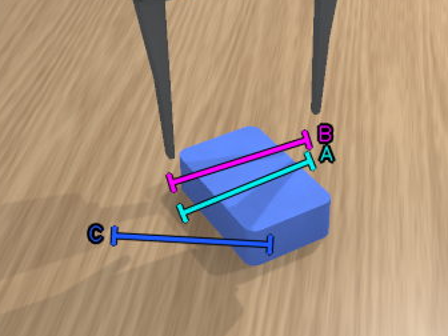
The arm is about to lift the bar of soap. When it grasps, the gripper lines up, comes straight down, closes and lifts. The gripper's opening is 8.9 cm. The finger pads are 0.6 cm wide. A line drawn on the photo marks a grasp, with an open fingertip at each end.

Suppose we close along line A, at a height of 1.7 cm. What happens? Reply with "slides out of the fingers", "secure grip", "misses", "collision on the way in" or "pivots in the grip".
secure grip
